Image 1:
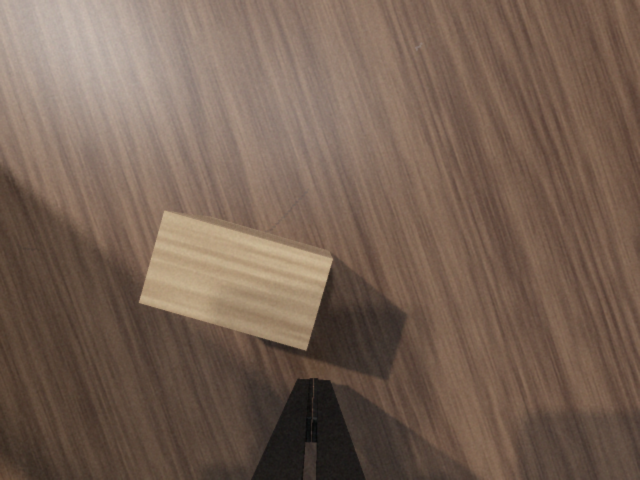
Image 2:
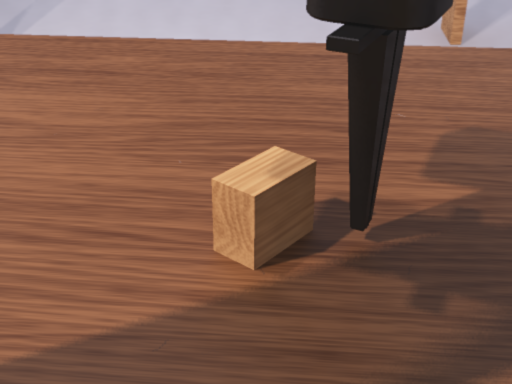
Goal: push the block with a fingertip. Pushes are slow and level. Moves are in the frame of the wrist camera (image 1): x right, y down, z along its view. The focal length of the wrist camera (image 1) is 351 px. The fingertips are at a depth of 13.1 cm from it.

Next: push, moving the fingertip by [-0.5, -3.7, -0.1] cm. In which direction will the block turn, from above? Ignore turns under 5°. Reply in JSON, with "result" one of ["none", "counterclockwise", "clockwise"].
{"result": "counterclockwise"}
